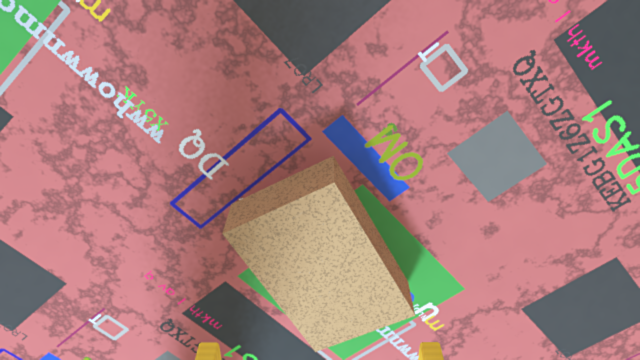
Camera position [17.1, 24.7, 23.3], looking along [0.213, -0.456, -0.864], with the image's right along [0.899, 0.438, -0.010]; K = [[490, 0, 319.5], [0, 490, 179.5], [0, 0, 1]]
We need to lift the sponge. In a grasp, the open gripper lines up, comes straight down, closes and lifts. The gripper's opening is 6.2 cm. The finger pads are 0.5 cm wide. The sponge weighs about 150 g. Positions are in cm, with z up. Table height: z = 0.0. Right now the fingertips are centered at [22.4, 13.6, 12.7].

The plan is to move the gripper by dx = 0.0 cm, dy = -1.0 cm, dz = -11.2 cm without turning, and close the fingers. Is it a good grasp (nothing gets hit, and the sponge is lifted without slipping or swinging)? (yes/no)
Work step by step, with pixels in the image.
Open fingertips: [253, 189] and [372, 188]
Their height above the table: 1.5 cm
Way in: clear.
The fingers overlap it by 1.3 cm from their tips.
They meet a corner or a slope.
That's too steep for friction to hold.
Answer: no

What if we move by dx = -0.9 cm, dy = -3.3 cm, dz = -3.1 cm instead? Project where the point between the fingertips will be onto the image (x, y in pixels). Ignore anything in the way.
[264, 332]

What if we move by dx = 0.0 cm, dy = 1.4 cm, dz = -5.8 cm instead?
[336, 211]

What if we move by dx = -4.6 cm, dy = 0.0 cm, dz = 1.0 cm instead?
[167, 327]

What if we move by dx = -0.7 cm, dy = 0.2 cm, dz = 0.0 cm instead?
[303, 338]

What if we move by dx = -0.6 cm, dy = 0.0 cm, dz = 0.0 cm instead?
[300, 343]

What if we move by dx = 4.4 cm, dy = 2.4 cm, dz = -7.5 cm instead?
[434, 211]

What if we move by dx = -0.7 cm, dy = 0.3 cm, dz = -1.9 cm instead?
[306, 292]
